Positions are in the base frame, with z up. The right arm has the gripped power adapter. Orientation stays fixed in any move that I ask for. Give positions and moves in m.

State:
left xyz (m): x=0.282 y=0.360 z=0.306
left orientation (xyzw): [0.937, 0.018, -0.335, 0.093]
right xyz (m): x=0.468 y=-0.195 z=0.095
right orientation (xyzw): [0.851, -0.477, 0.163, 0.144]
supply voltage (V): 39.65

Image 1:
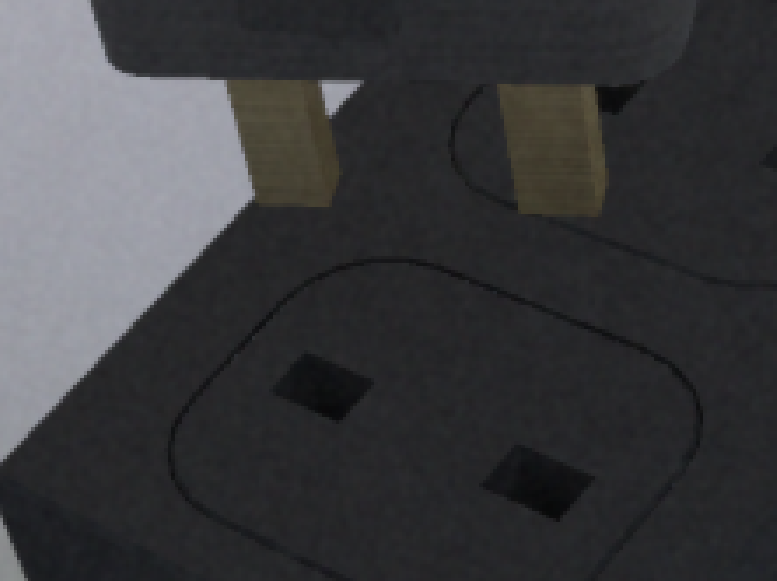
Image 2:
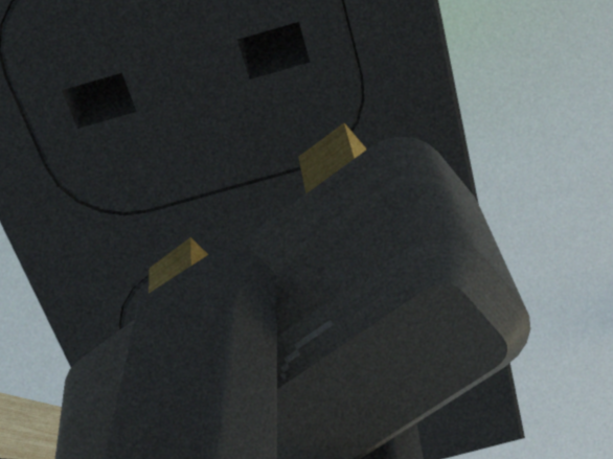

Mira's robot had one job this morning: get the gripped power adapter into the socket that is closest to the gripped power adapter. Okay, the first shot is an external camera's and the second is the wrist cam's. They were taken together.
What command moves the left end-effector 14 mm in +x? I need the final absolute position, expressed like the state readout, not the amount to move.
x=0.296 y=0.360 z=0.306
